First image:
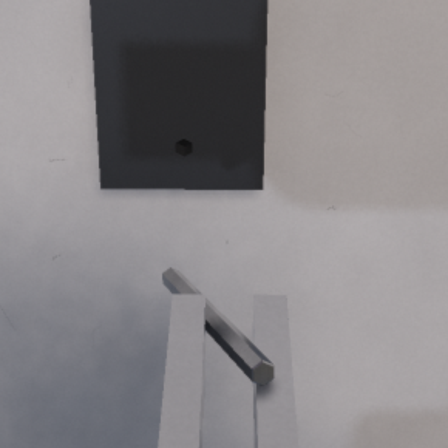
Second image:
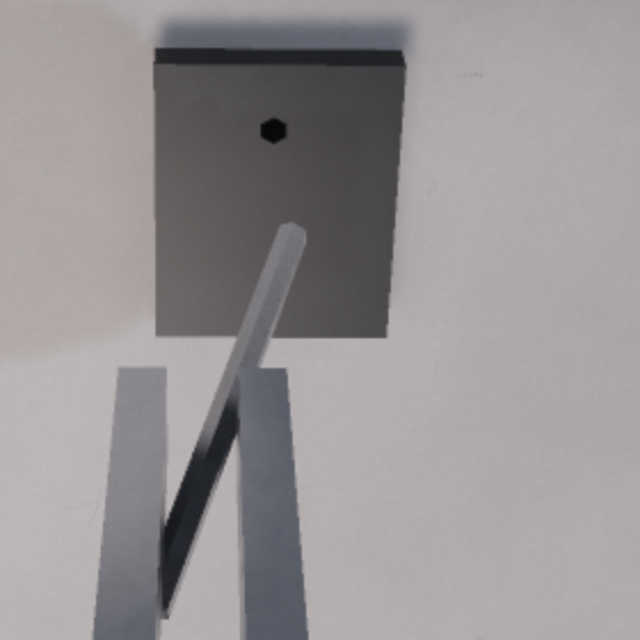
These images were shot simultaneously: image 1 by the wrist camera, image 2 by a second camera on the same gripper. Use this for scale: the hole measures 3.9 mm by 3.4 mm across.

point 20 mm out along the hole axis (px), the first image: (178, 201)
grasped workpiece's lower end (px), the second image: (294, 231)

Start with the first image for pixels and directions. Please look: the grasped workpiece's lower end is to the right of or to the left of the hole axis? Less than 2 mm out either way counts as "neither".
neither

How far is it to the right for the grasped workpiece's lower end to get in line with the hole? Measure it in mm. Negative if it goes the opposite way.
0
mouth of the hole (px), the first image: (183, 147)
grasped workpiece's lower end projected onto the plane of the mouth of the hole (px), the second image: (279, 91)
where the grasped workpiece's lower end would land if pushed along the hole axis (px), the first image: (181, 173)
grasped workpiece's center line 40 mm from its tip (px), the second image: (168, 567)

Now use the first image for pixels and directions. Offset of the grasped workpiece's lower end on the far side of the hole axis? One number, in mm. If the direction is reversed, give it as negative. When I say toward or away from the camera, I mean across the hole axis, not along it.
+6

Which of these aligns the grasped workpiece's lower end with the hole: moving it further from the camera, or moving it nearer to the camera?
nearer
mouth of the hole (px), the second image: (274, 130)
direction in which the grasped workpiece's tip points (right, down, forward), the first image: [-0.31, -0.10, 0.95]
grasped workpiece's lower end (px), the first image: (170, 276)

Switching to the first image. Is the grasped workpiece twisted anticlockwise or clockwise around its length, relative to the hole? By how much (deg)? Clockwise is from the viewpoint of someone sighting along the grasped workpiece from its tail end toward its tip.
0 degrees

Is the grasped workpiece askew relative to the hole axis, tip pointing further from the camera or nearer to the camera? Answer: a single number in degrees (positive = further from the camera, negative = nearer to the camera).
+21

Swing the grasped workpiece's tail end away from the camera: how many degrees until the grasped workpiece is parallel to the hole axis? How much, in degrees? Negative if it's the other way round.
+21
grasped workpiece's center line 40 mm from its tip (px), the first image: (252, 361)

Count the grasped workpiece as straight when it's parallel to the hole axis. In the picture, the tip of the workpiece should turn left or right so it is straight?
right

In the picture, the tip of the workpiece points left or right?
left
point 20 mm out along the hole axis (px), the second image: (280, 208)

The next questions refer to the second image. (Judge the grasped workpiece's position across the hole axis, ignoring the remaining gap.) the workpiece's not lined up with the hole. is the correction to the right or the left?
to the left

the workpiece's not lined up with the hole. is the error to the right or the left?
to the right

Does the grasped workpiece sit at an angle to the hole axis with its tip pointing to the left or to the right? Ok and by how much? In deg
right, 20 degrees

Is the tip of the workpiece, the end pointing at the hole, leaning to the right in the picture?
Yes
